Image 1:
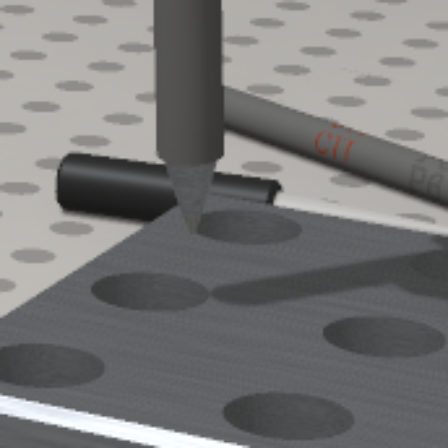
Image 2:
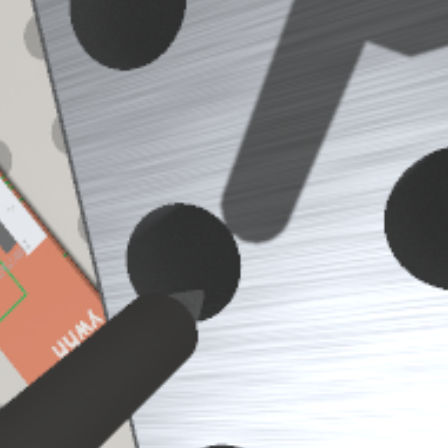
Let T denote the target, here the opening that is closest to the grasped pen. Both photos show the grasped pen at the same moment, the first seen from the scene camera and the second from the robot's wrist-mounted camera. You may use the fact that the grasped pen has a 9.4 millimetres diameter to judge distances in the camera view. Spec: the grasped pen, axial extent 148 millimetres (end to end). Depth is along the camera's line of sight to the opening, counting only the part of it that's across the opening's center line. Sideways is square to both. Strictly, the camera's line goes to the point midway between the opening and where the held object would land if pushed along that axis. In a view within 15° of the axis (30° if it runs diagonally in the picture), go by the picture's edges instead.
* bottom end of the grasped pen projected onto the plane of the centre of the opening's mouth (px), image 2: [232, 273]
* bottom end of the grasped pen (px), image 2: [200, 293]
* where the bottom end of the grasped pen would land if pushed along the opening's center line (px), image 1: [188, 304]

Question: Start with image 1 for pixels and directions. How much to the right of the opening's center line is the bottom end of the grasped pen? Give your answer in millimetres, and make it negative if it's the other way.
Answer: 5.5
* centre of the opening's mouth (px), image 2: [181, 264]
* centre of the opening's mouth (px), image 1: [150, 291]

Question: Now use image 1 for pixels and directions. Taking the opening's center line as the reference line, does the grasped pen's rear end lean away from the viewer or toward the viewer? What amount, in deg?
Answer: 5° toward

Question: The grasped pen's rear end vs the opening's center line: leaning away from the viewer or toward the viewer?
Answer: toward
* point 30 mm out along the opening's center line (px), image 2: [74, 323]
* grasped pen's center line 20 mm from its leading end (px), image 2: [129, 357]
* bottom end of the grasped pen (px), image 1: [192, 232]

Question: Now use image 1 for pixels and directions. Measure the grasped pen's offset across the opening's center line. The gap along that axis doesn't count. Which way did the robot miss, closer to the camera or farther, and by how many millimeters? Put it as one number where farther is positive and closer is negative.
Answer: -4.9 mm

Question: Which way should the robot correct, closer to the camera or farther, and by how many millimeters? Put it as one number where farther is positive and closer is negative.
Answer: +4.9 mm
